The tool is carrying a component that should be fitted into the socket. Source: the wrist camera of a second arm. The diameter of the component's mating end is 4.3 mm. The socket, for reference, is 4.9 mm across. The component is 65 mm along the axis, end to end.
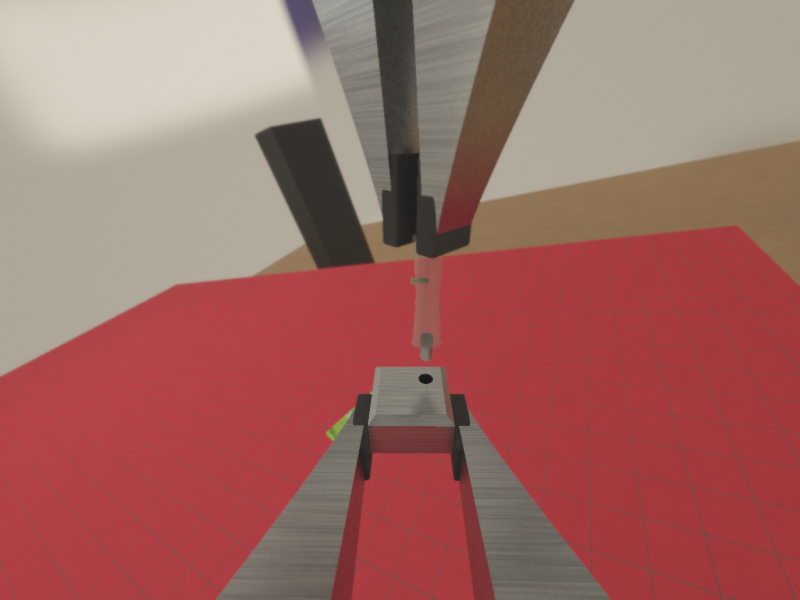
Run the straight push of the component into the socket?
Yes. It's lined up and straight, so slide it straight in.
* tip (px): [426, 356]
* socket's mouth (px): [425, 378]
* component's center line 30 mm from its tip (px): [428, 277]
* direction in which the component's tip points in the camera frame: [0.02, 0.88, 0.48]
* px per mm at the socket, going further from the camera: 2.0
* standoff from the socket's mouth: 10.1 mm
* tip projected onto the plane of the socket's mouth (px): [425, 378]
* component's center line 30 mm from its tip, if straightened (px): [428, 277]
